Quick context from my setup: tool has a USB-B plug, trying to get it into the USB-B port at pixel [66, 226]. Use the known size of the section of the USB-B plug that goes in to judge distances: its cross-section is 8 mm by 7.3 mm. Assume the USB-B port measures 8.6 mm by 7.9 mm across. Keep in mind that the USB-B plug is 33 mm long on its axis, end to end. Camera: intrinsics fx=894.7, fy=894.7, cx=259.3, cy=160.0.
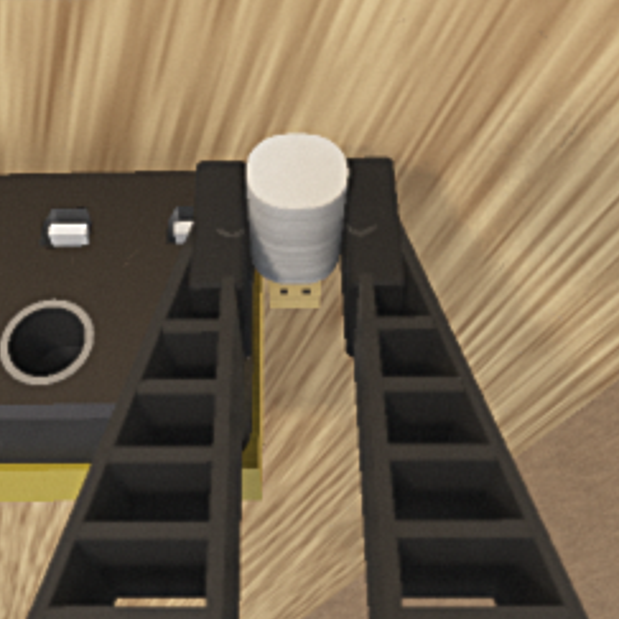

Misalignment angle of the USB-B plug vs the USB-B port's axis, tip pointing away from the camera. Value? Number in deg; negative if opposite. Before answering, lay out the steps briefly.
If it were straight, the USB-B plug would be seen about 31° from end-on
It's seen about 28° from end-on
Its tail end leans 31 - 28 = 3° toward the camera, so its tip points away from the camera
Answer: 3
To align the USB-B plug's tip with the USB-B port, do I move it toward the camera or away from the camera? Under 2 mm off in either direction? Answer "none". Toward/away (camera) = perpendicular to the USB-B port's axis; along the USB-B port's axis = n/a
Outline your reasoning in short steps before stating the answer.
Tip at (294, 288), USB-B port at (66, 226)
Gap along the axis ≈ 0.4 mm
Pushed straight in, it lands at (294, 289)
Its miss has a component of 110.6 px toward the camera
Scale that way ≈ 4.93 px/mm
Offset = 110.6 / 4.93 = 22.4 mm
Answer: away
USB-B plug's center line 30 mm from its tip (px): (296, 183)
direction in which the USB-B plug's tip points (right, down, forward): [0.02, 0.60, 0.80]
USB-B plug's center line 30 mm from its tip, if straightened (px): (291, 176)
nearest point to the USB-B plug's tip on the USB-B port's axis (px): (66, 225)
